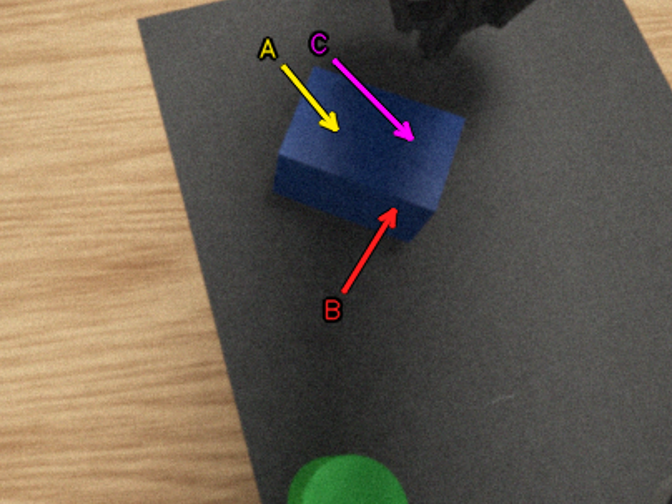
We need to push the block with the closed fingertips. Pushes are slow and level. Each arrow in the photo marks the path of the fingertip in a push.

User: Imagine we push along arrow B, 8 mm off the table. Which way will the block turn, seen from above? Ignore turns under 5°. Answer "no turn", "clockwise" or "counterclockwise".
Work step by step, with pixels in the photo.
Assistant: The push goes from [344, 291] to [393, 211].
In the photo, it goes mostly up.
The center of mass is at [363, 157]. Projected to the push's height, it's at [357, 170].
The push's line passes right of the center of mass.
Pushing up, right of the center of mass, turns it counterclockwise.
Answer: counterclockwise
